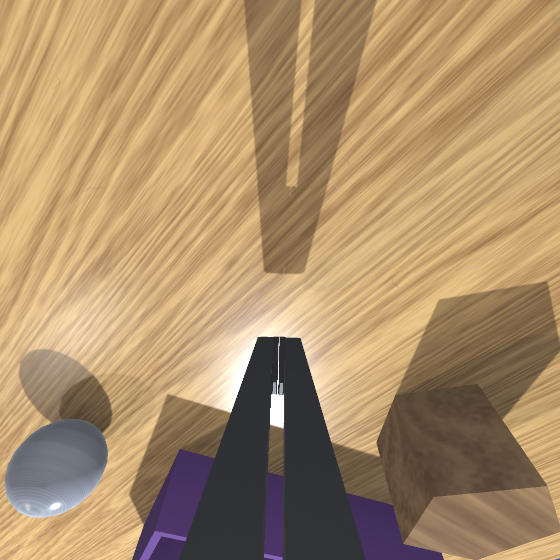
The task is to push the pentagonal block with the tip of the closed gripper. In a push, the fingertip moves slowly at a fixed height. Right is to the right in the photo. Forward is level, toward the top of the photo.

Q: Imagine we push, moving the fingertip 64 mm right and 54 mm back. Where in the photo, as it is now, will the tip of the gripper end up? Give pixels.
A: [422, 437]

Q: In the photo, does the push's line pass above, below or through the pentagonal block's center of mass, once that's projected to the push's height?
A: Through it

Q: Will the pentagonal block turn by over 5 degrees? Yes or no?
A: No
